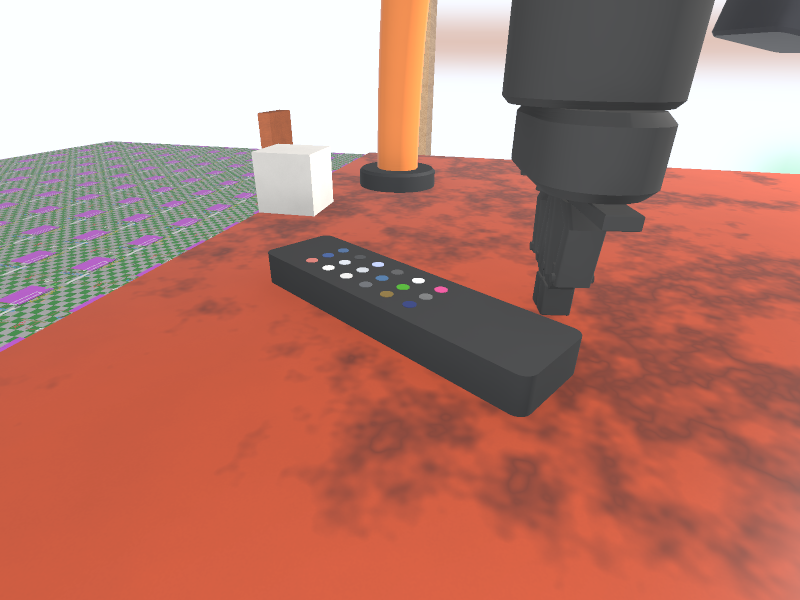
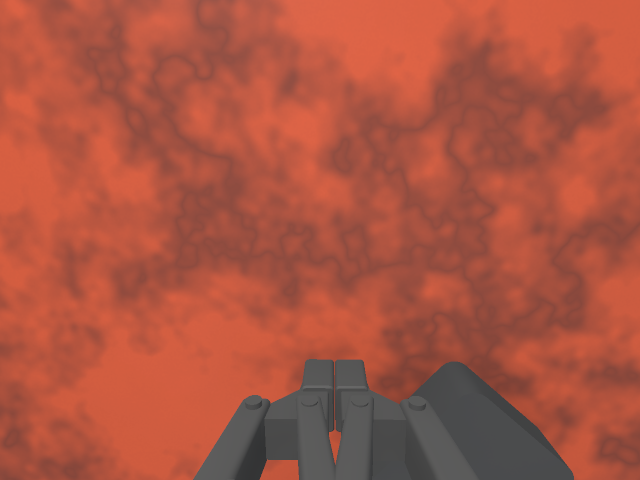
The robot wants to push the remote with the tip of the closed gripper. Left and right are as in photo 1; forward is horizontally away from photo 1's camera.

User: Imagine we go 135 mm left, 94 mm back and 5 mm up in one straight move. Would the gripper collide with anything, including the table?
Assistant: Yes.
